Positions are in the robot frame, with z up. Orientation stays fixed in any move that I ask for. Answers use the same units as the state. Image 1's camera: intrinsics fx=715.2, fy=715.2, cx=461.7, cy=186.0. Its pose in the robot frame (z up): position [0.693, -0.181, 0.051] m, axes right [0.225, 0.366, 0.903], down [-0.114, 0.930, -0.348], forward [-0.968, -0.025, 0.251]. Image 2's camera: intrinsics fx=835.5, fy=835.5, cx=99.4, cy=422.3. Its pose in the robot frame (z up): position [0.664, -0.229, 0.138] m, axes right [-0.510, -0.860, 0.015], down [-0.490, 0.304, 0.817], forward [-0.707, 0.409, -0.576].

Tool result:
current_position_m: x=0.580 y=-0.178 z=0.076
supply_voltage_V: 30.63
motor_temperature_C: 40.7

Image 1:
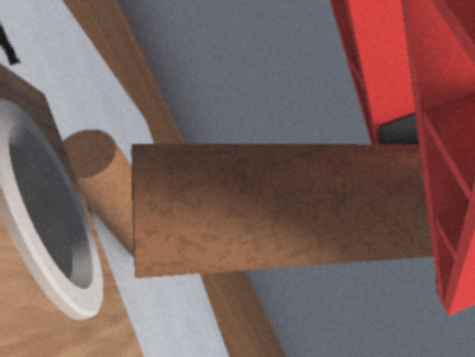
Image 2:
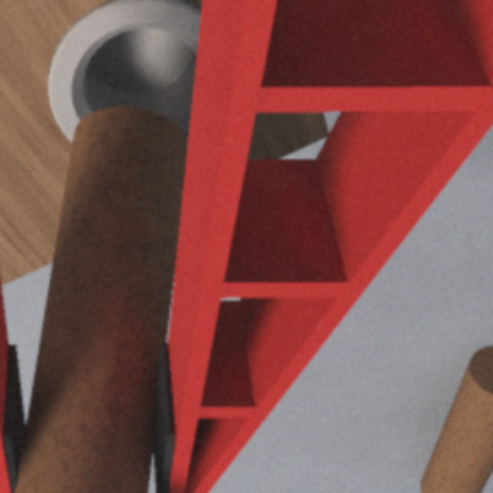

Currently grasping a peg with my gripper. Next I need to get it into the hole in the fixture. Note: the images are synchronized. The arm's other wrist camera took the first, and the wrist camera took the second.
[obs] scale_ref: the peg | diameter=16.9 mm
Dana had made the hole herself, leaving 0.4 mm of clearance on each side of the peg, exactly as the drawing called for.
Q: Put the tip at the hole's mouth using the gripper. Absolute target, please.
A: x=0.582 y=-0.181 z=0.068
